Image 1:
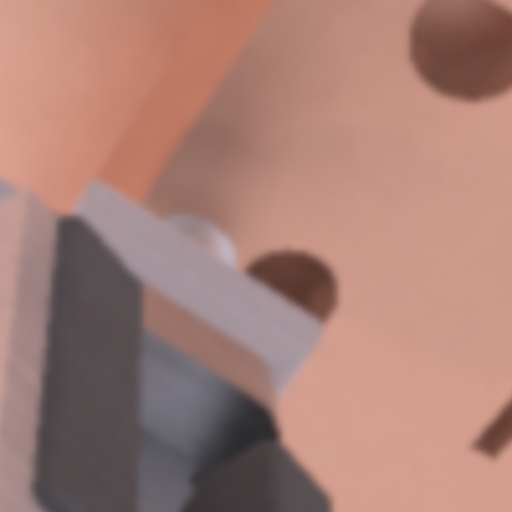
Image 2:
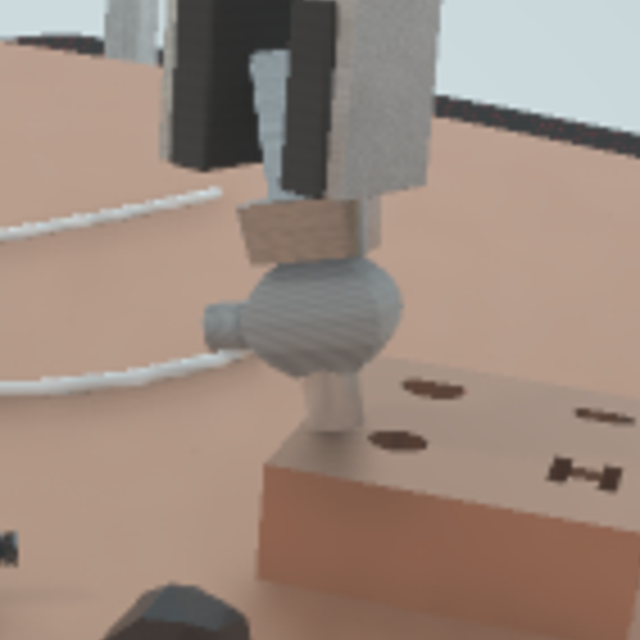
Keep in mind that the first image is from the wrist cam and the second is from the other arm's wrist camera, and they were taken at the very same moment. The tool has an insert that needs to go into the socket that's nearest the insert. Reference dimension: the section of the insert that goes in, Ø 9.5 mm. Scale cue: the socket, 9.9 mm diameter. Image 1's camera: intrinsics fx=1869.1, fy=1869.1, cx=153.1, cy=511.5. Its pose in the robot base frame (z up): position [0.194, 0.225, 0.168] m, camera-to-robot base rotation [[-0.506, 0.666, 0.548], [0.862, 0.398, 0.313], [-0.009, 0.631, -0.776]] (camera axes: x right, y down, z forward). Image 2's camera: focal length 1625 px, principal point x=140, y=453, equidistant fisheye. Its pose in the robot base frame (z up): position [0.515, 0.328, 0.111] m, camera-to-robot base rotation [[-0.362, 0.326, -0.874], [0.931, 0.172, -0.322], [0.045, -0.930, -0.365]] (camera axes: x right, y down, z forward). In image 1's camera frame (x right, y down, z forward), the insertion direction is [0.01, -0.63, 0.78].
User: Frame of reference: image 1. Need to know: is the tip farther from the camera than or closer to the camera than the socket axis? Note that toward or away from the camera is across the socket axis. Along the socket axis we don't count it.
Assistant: closer
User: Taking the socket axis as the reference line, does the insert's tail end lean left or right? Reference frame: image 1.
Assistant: left
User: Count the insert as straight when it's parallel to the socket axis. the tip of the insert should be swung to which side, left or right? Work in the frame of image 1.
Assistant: left
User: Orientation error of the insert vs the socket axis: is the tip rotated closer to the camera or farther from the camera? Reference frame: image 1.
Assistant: farther
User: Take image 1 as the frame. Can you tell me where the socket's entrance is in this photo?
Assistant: x=286, y=294
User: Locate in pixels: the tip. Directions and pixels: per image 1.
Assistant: x=185, y=263
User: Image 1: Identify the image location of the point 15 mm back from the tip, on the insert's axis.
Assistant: x=160, y=323
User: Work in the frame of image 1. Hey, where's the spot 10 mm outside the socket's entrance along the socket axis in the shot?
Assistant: x=291, y=355
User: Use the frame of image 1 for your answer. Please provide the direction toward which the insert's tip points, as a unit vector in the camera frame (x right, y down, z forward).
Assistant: [0.16, -0.46, 0.88]
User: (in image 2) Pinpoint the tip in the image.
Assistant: x=336, y=425
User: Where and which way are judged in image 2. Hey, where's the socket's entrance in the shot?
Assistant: x=398, y=441
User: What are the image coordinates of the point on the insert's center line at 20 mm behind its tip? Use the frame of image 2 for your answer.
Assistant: x=322, y=304
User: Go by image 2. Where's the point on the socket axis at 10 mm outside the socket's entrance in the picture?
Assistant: x=404, y=382
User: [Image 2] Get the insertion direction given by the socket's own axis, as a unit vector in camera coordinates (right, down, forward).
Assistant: [-0.05, 0.93, 0.37]
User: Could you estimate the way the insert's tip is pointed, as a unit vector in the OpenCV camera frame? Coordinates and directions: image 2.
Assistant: [0.13, 0.97, 0.20]
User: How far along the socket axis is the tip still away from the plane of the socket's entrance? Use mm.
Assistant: 1 mm
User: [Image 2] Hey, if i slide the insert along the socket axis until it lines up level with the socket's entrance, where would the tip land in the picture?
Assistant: x=335, y=432
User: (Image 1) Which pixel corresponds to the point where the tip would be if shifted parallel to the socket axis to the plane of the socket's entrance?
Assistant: x=185, y=256
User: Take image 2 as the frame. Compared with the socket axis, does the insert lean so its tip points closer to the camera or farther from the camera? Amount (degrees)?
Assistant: 8.2° closer
